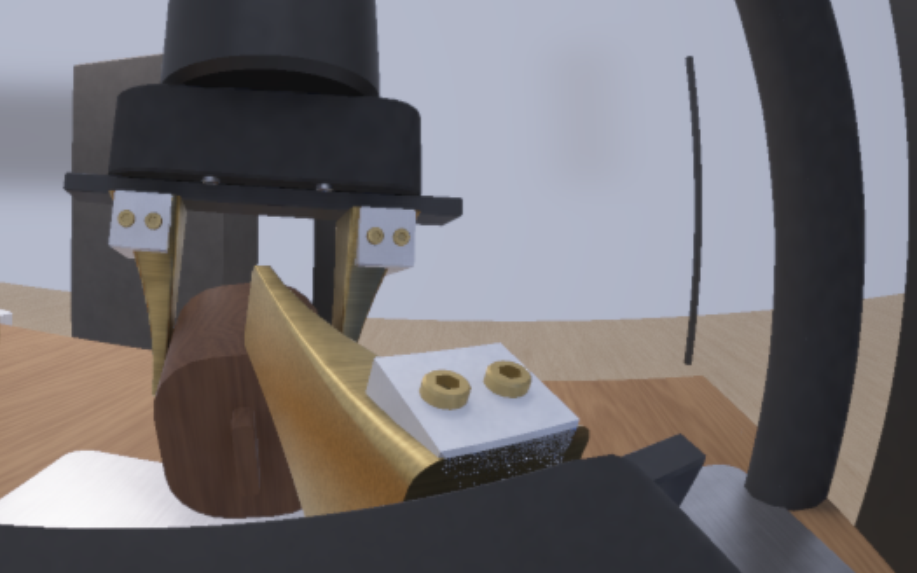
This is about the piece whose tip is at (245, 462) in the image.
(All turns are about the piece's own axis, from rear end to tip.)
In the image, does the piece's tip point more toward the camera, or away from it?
toward
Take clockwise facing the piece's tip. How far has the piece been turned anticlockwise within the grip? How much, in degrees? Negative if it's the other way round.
11
